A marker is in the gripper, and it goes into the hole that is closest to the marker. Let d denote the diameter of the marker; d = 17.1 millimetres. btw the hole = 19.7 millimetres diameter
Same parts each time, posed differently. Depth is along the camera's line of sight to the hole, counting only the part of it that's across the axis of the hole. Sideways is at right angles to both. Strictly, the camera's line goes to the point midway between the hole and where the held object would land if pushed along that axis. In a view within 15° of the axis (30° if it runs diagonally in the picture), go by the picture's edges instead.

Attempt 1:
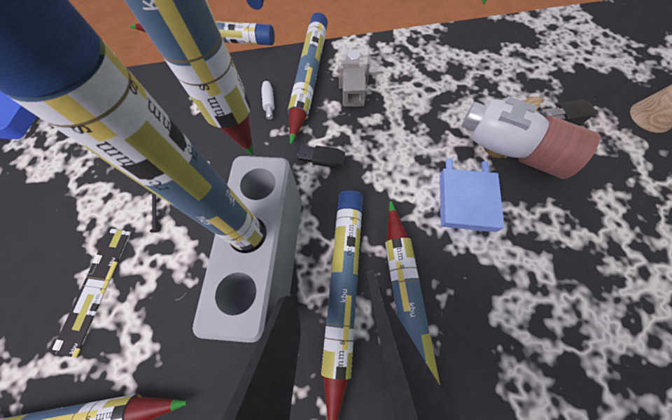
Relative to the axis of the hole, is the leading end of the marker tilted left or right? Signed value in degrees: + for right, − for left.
0
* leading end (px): (251, 153)
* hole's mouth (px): (257, 183)

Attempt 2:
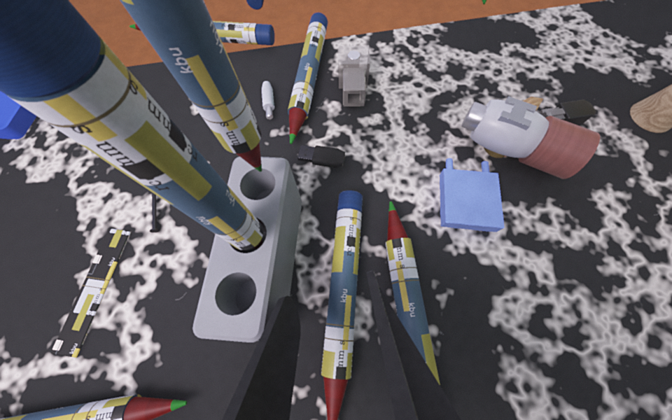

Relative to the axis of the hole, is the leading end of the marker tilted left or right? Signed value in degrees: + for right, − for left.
0
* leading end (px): (260, 170)
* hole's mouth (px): (257, 183)

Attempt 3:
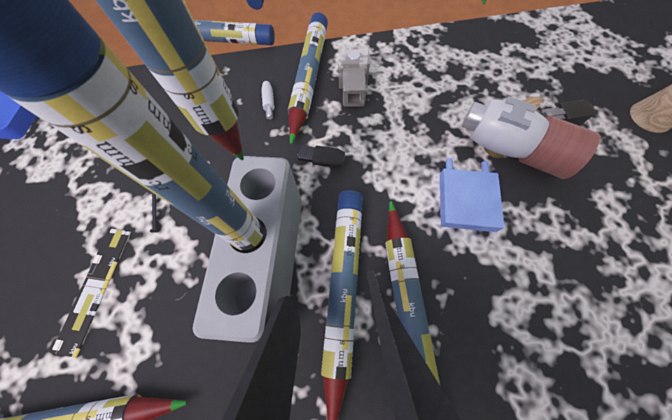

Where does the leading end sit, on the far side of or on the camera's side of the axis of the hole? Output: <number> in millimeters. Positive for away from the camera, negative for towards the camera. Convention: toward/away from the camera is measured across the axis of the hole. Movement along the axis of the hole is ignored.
0

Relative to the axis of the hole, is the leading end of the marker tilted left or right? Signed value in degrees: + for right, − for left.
0
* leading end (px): (242, 158)
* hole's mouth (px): (257, 183)

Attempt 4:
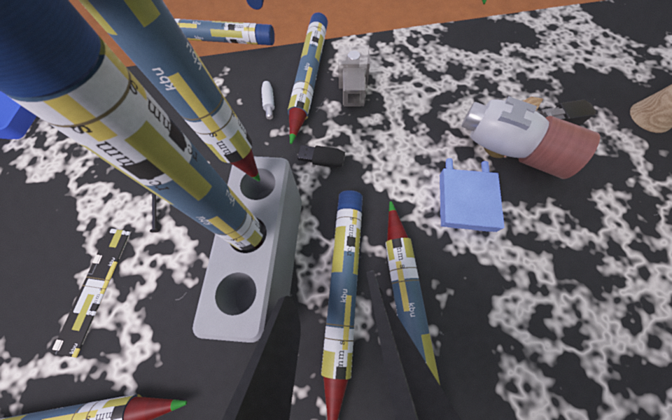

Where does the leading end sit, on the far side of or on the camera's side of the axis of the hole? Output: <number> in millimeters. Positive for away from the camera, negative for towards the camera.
1

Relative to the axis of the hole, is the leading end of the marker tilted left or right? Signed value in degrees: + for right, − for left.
4
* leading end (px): (259, 180)
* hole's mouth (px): (257, 183)

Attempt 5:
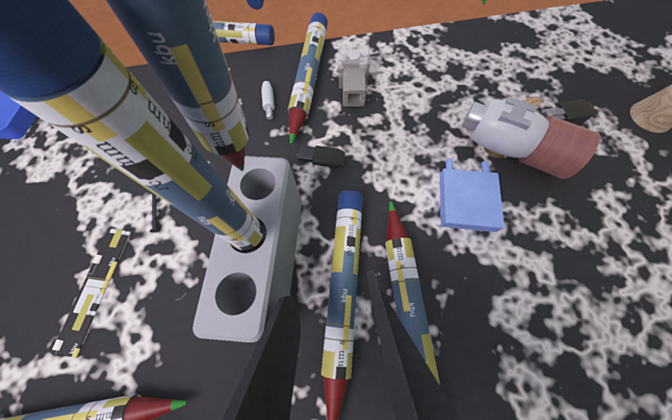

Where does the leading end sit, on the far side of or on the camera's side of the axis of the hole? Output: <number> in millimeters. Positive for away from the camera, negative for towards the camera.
-4

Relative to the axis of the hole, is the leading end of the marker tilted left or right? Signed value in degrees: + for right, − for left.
-4
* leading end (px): (242, 169)
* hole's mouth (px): (257, 183)

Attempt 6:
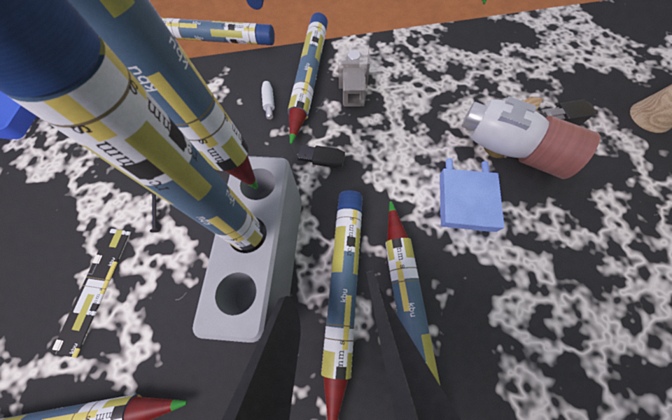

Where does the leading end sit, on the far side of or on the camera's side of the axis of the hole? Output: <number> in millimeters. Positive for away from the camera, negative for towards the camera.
-7

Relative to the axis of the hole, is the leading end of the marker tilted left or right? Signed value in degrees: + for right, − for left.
4
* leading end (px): (256, 187)
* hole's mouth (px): (257, 183)

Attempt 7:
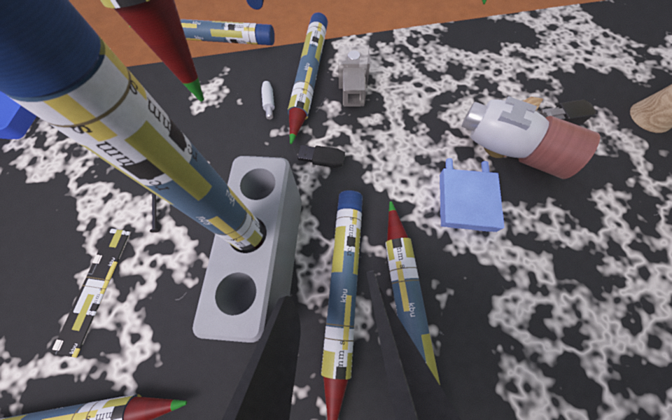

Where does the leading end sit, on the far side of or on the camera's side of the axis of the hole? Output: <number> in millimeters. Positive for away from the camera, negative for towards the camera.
-2
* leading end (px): (202, 100)
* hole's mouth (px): (257, 183)

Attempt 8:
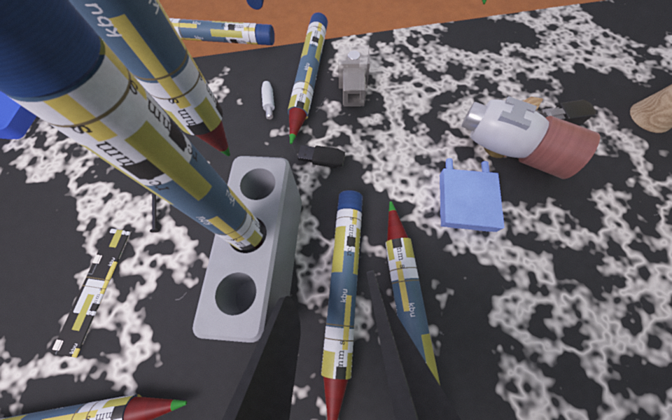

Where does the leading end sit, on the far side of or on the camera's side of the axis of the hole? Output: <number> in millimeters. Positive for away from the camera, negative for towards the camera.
8
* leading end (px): (228, 154)
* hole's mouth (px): (257, 183)
